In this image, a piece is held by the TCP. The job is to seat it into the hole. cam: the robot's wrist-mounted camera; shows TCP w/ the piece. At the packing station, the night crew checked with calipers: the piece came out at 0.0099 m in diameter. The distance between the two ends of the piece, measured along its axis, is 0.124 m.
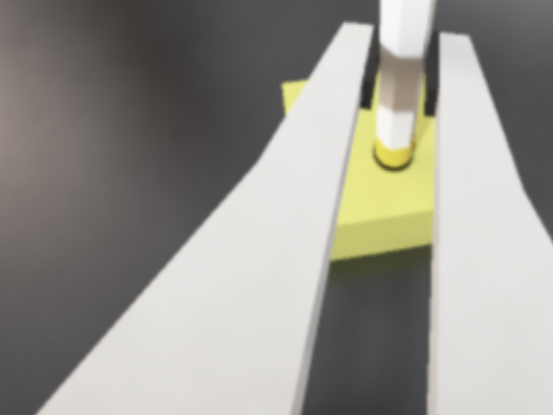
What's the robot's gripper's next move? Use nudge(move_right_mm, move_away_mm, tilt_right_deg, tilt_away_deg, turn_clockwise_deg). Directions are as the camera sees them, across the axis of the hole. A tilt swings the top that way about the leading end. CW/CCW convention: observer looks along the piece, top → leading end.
nudge(0.2, -0.3, 0, 0, 0)
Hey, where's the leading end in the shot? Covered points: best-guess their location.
(394,150)
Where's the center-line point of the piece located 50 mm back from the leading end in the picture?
(403,59)
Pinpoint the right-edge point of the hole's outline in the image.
(414,154)
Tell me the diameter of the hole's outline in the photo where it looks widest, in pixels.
39 px
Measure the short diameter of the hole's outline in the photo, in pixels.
36 px
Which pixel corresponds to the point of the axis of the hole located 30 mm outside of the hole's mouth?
(400,103)
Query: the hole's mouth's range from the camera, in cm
17.7 cm
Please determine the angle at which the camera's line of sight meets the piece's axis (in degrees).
22°
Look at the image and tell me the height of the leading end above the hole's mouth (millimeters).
0.2 mm
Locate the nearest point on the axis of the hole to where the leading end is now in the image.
(394,151)
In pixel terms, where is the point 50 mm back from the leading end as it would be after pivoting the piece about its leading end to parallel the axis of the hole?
(403,58)
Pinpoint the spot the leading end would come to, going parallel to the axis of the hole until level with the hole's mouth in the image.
(394,151)
